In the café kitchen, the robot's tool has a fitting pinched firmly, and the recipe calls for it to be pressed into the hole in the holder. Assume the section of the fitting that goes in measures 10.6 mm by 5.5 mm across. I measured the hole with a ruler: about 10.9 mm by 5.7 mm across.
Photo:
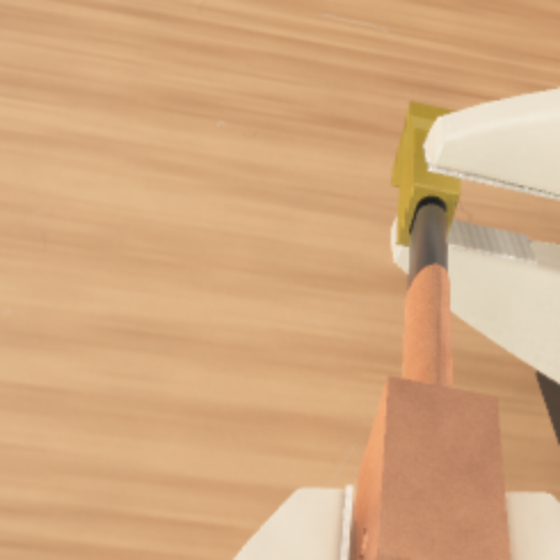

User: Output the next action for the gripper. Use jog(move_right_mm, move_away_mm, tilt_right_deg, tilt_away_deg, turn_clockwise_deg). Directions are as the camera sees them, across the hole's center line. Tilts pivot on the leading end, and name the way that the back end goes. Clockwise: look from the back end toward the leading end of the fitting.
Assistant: jog(0.0, -0.1, 0, 0, 0)

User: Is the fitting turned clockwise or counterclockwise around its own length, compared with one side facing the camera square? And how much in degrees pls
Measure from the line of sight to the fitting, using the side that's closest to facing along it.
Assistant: 13 deg clockwise
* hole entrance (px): (427, 220)
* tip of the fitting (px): (428, 227)
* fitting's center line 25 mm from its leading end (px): (427, 316)
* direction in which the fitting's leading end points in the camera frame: [0.03, -0.46, 0.89]
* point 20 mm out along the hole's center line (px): (427, 287)
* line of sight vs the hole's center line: 34 deg
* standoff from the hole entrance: 0.0023 m
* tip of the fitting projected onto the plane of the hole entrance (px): (428, 220)
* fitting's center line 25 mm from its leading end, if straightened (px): (427, 316)
